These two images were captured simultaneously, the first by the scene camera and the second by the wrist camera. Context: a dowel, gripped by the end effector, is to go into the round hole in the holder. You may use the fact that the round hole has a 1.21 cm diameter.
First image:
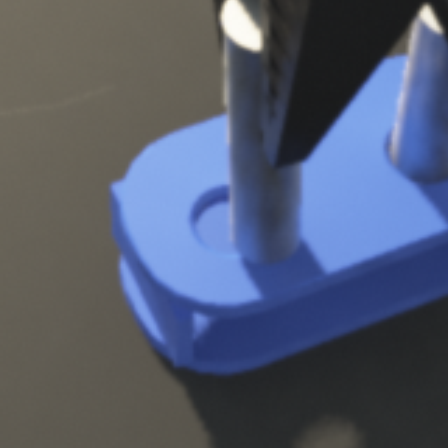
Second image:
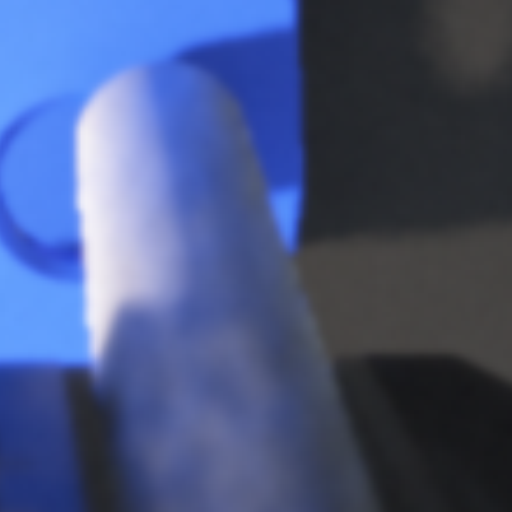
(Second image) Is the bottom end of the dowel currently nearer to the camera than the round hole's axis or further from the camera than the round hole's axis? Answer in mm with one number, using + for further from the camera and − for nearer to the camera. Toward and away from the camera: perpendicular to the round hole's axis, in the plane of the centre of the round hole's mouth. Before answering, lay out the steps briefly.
The second image: tip at (161, 143), round hole at (82, 189)
The first image: tip at (265, 233), round hole at (231, 220)
Let g be the gap along the axis, d the offset away from the second image's camera, and s the offset to the right in the second image
s ≈ 6.2 mm
In the second image it looks -2.4 mm out along the axis: 0.31 g + 0.95 d - 0.08 s = -2.4
In the first image it looks -1.7 mm out along the axis: 0.53 g - 0.5 d - 0.69 s = -1.7
Solving: g = 2.3 mm, d = -2.7 mm
Final answer: -2.7
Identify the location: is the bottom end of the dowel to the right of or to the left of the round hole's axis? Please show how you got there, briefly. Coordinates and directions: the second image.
Tip at (161, 143), round hole at (82, 189)
Gap along the axis ≈ 2.3 mm
Pushed straight in, it lands at (159, 134)
Its miss has a component of 86.8 px to the right
Scale that way ≈ 13.98 px/mm
Offset = 86.8 / 13.98 = 6.2 mm
Final answer: Right
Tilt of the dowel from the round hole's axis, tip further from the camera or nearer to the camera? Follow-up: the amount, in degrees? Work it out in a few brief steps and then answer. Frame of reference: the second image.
If it were straight, the dowel would be seen about 17° from end-on
It's seen about 20° from end-on
Its tail end leans 20 - 17 = 3° further from the camera, so its tip points nearer to the camera
Final answer: Nearer, 3°
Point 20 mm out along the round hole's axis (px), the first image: (236, 155)
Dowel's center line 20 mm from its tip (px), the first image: (265, 169)
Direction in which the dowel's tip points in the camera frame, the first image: [0.06, 0.62, 0.78]
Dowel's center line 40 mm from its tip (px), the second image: (218, 415)
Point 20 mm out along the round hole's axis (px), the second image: (95, 288)
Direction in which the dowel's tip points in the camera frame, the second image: [0.01, -0.48, 0.88]
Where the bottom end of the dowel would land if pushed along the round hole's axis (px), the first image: (265, 240)
